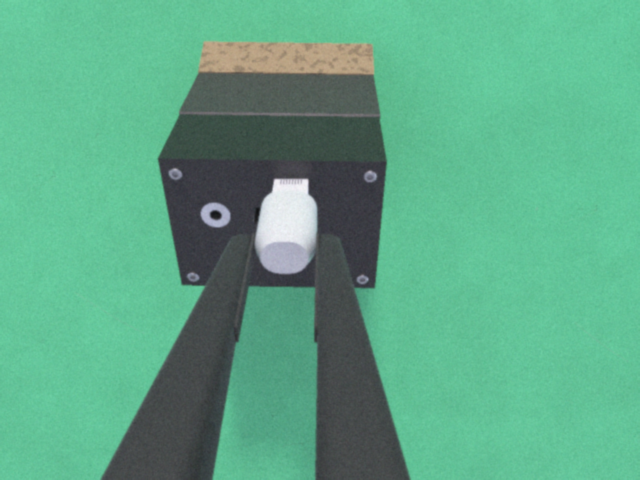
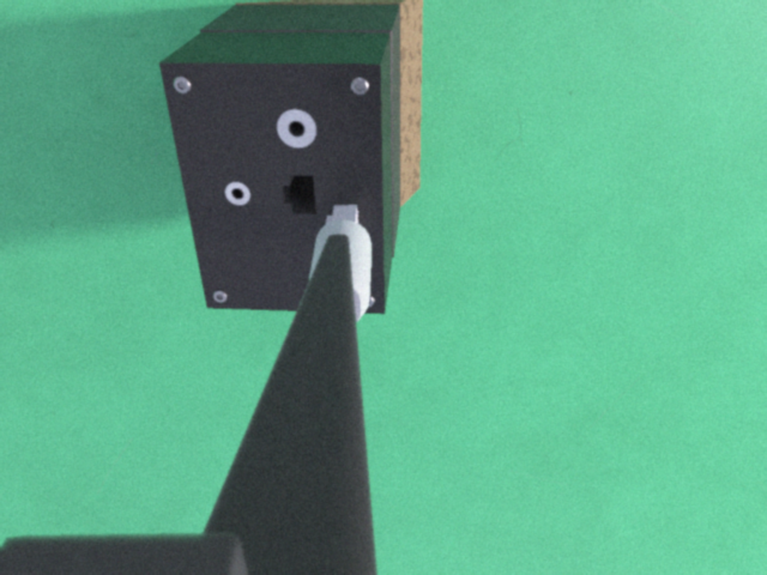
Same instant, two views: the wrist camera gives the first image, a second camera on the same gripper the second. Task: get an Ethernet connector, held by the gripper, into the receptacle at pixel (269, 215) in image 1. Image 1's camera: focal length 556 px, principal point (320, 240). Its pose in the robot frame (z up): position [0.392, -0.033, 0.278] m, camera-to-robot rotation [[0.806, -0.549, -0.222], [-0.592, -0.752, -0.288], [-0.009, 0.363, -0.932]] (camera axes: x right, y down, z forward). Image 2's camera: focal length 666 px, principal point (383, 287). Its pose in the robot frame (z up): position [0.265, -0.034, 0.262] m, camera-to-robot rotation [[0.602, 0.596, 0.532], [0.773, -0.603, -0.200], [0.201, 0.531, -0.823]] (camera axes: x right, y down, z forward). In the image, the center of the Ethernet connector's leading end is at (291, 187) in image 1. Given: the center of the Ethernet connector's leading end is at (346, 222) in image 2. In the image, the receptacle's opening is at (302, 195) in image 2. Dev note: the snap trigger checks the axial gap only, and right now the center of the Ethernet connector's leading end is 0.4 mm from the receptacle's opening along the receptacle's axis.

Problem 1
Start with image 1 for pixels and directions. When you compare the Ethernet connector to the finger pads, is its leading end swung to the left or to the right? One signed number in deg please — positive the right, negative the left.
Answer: 0
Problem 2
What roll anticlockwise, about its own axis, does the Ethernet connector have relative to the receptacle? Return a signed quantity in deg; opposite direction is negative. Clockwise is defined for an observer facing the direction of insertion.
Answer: 1
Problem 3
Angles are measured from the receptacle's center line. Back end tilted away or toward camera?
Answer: toward
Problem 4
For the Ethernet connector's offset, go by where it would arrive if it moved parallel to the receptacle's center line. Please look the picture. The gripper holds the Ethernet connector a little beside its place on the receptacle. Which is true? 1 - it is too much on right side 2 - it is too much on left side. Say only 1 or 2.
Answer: 1
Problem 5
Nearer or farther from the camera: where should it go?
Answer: farther
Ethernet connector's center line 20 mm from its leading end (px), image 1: (288, 217)
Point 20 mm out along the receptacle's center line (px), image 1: (264, 249)
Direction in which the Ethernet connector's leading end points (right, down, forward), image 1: [0.01, -0.55, 0.84]
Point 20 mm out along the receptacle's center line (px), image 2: (288, 227)
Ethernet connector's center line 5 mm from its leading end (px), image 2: (345, 230)
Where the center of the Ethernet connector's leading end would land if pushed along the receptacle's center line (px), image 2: (347, 222)
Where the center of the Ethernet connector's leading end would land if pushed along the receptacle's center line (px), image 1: (291, 187)
